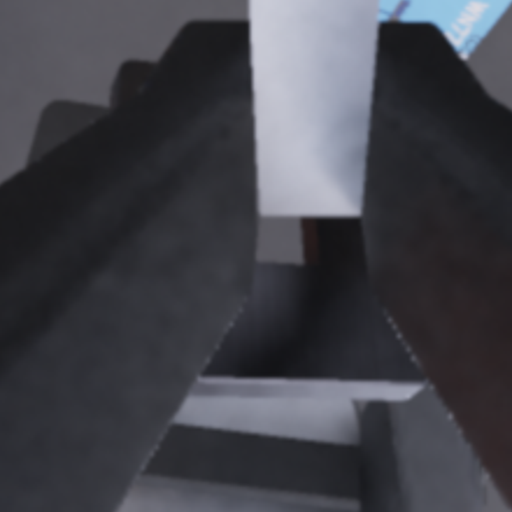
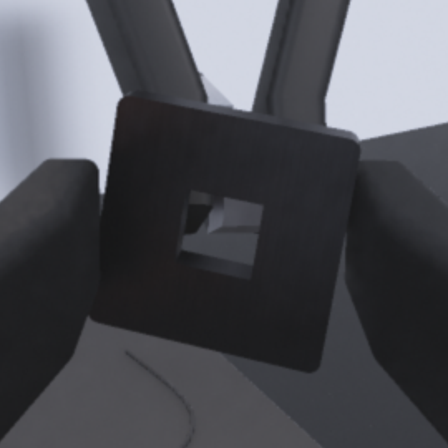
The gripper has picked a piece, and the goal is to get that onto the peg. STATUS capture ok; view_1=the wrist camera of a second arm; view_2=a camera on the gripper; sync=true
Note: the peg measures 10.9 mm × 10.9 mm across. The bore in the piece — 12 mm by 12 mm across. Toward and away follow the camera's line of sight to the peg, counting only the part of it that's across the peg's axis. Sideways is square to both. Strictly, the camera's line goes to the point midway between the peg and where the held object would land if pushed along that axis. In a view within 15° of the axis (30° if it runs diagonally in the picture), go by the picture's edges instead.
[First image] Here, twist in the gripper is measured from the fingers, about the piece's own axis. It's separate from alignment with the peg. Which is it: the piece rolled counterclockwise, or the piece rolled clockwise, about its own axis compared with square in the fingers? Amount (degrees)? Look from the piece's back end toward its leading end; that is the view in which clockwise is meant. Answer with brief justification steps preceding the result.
Across its leading end, its midline runs from (110, 198) to (410, 222)
Square in the fingers, that would run from (114, 175) to (412, 244)
So it's rolled about 9° clockwise
Answer: Clockwise, 9°

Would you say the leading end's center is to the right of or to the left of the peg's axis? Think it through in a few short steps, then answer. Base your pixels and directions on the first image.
Leading end at (268, 211), peg at (310, 179)
Gap along the axis ≈ 7.3 mm
Pushed straight on, it lands at (266, 179)
Its miss has a component of 43.4 px left
Scale that way ≈ 8.8 px/mm
Offset = 43.4 / 8.8 = 4.9 mm
Answer: Left

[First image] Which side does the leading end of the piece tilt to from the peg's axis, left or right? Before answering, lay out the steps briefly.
Leading end at (268, 211)
10 mm back along its center line: (242, 245)
If it were straight, that would be at (269, 250)
The difference has a component of 27.0 px left
At about 7.99 px/mm, that's 27.0 / 7.99 = 3.4 mm
Its back end leans asin(3.4 / 10) = 20° that way, so its leading end points right
Answer: Right

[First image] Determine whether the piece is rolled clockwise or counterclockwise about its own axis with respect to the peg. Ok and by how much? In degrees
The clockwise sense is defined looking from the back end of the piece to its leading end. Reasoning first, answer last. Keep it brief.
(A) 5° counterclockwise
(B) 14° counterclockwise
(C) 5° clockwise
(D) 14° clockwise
Across its leading end, its midline runs from (110, 198) to (410, 222)
Matched to the peg, that would run from (112, 184) to (411, 235)
So it's rolled about 5° clockwise
Answer: C

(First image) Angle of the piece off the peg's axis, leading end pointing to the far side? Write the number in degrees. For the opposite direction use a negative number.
-2

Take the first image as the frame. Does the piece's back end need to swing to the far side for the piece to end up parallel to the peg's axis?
No

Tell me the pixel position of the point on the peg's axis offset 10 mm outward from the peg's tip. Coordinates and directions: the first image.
(309, 222)

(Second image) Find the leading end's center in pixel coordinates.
(223, 222)

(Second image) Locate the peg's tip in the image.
(243, 206)

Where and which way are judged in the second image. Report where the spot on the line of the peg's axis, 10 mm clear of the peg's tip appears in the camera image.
(257, 228)

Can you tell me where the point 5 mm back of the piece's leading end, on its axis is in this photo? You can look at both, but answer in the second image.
(218, 234)

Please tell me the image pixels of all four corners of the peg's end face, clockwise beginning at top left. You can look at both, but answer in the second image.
(225, 186), (264, 187), (261, 225), (222, 226)

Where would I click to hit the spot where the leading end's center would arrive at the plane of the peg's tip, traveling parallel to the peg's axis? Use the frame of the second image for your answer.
(215, 206)

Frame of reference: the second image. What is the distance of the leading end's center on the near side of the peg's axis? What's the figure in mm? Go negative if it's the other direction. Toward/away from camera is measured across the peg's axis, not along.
+2.7

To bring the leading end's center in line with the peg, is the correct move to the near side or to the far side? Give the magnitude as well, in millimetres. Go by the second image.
Far side, 2.7 mm
